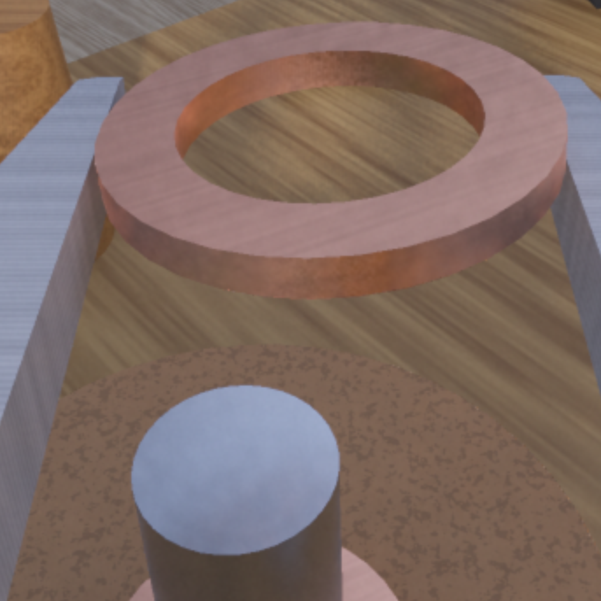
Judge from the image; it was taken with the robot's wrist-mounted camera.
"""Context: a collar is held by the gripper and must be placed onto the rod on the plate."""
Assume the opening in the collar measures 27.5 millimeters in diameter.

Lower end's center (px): (331, 155)
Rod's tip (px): (235, 463)
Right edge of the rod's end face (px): (338, 454)
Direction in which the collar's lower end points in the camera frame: [0.07, 0.86, 0.50]
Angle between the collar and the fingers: 94 deg
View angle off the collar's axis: 59 deg
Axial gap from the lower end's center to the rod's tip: 37.6 mm
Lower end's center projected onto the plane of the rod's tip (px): (339, 435)

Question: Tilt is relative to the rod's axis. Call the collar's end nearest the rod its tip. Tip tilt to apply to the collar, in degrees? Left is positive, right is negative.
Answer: +2°

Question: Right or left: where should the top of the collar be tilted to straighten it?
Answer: right

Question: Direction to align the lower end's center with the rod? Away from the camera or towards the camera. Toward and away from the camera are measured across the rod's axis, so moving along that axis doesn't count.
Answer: Towards

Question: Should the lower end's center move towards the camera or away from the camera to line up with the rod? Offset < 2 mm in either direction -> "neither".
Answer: Towards

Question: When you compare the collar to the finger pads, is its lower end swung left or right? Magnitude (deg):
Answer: 4 deg right

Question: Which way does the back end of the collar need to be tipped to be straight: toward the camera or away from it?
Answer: The back end needs to be tipped toward the camera.

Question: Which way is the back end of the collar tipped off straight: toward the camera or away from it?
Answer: The back end is tipped away from the camera.
